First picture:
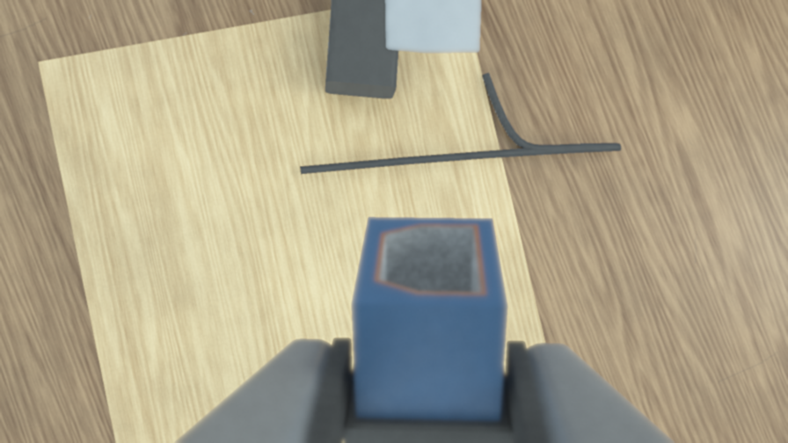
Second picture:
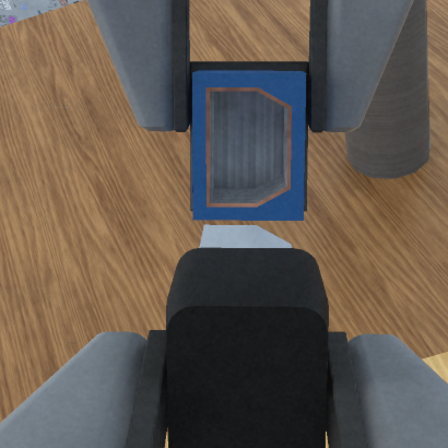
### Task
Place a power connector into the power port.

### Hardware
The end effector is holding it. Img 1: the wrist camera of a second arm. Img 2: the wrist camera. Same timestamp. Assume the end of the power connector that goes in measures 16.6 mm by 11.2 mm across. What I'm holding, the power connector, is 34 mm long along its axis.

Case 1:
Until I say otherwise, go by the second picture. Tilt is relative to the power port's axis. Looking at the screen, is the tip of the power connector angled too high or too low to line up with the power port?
Too high
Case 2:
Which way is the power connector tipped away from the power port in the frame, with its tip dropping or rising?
rising
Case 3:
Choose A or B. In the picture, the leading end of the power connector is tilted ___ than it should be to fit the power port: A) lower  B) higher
B
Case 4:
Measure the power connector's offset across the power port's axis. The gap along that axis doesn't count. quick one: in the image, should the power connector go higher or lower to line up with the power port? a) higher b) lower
a
